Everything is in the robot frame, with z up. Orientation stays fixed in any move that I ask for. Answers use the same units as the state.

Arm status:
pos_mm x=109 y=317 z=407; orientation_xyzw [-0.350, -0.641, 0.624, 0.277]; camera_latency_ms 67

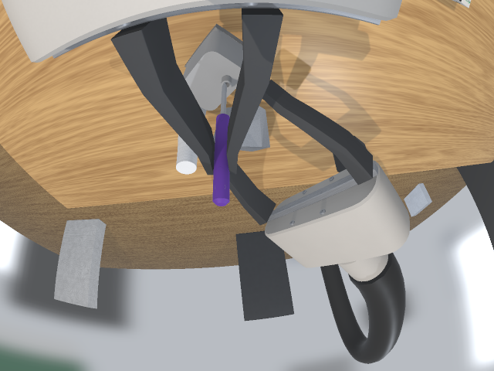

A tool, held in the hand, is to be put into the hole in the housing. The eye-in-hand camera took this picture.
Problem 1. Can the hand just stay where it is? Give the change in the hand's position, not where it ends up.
x=0 y=0 z=0
